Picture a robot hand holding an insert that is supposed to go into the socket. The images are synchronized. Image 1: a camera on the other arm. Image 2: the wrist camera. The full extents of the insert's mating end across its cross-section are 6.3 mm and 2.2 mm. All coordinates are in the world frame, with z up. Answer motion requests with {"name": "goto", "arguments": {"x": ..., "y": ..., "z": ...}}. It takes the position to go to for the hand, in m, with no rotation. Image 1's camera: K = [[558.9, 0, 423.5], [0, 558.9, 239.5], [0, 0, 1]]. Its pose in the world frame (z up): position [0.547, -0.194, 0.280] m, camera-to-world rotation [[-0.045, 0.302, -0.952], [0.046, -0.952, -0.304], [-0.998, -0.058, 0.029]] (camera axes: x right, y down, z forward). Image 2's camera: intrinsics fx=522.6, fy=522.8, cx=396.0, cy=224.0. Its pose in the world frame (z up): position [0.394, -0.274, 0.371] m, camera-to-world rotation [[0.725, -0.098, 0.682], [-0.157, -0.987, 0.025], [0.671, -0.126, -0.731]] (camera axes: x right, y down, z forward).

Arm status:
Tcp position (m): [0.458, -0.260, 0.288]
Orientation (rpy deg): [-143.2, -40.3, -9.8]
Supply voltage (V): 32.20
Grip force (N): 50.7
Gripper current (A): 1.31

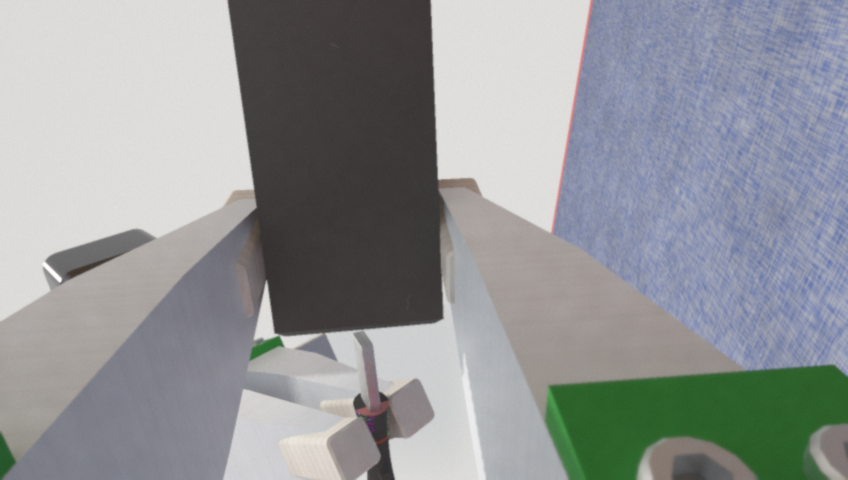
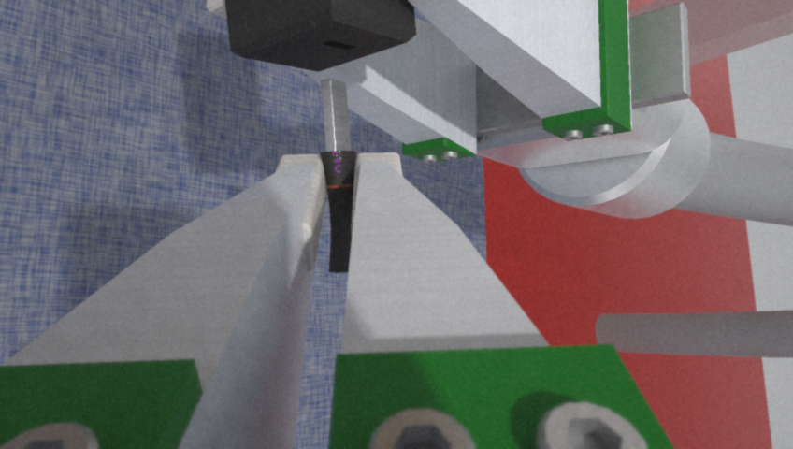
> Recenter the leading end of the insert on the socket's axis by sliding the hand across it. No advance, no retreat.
{"name": "goto", "arguments": {"x": 0.458, "y": -0.260, "z": 0.291}}

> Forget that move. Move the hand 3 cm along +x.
{"name": "goto", "arguments": {"x": 0.488, "y": -0.260, "z": 0.288}}
